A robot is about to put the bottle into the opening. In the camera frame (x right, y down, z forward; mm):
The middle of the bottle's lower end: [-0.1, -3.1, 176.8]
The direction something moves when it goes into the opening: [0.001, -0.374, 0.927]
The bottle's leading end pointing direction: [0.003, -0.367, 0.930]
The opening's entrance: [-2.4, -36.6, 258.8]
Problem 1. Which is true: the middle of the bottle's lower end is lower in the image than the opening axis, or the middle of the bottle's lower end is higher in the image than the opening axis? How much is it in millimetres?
0.4 mm lower
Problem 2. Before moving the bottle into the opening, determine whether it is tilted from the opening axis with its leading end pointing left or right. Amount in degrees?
0°
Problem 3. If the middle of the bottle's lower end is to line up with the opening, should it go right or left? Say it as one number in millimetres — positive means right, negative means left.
-2.3
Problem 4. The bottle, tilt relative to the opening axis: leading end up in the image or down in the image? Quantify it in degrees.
0°
